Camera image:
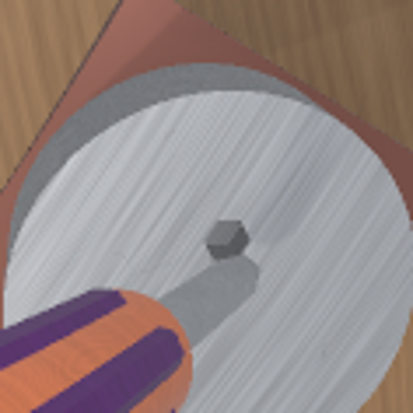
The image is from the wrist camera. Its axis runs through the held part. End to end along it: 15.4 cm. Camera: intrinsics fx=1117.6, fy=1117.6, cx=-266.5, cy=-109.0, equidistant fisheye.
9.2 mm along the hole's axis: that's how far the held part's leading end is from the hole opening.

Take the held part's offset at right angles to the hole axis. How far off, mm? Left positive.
-1.1 mm

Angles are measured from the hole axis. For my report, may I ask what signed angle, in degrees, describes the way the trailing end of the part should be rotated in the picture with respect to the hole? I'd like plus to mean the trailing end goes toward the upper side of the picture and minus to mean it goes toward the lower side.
-10°

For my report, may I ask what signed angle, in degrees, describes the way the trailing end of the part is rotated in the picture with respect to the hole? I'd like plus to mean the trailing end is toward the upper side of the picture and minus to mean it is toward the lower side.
+10°

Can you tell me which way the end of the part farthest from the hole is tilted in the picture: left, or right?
Left

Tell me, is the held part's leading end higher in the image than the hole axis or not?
No

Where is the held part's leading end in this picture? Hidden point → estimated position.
[238, 275]

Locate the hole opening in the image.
[227, 241]

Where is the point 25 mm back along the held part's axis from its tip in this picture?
[212, 295]

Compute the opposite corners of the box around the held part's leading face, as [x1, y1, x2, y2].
[219, 256, 257, 295]

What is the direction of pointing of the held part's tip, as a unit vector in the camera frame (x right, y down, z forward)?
[0.58, 0.18, 0.79]

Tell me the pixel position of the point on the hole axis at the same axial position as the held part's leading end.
[235, 255]

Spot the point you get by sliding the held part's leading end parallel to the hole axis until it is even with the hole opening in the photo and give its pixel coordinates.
[230, 260]

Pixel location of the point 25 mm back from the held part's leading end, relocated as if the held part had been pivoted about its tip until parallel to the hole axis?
[262, 323]
